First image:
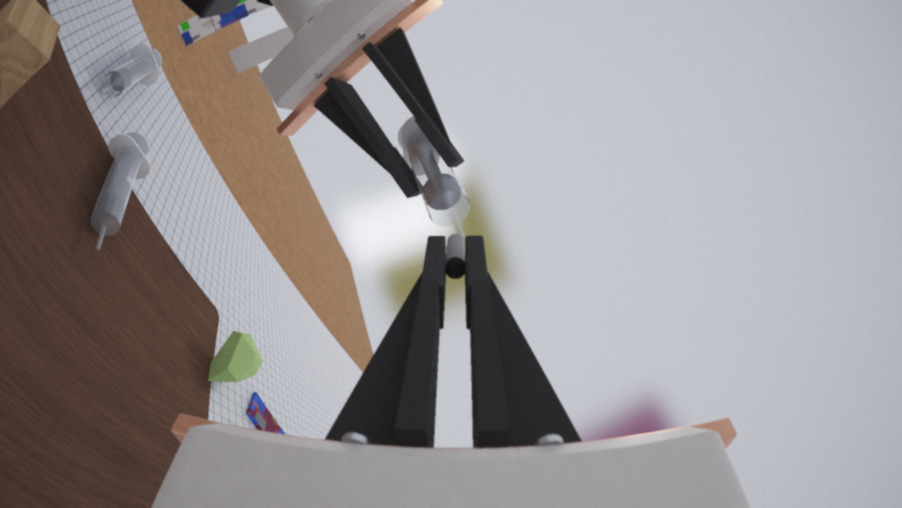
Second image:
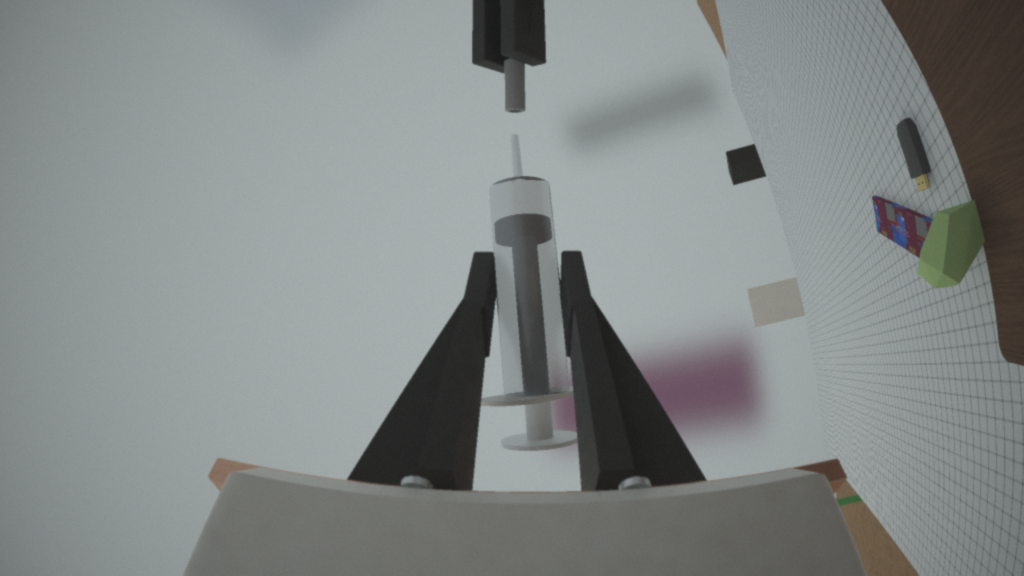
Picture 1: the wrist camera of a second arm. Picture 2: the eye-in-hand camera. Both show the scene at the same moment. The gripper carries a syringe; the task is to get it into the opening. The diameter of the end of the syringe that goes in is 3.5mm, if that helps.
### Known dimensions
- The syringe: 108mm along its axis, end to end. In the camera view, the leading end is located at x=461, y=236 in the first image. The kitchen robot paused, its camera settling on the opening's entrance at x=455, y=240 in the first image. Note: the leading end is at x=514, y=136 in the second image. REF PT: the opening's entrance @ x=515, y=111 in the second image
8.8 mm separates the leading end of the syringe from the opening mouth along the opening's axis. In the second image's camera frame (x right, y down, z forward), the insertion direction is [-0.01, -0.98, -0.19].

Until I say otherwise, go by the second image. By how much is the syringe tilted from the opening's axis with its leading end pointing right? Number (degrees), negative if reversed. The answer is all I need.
-4.0
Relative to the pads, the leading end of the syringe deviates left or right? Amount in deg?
left, 4.5°
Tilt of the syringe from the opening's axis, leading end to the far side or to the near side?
far side
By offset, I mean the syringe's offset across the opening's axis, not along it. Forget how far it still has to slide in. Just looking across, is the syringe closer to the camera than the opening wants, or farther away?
farther away
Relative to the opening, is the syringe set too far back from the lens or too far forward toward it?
Too far back from the lens, 3.8 mm.
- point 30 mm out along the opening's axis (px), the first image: x=456, y=212
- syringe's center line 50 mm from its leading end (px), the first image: x=436, y=179
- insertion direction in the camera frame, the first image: [-0.02, 0.50, -0.86]
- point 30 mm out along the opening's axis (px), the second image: x=516, y=192
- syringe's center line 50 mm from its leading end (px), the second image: x=526, y=267
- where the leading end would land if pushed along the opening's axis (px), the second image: x=514, y=113
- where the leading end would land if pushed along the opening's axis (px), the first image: x=462, y=246
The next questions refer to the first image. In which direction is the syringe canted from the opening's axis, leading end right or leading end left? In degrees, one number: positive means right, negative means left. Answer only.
15.7
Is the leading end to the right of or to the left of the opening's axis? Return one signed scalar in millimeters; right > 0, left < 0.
2.7
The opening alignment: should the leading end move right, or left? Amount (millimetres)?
left, 2.7 mm
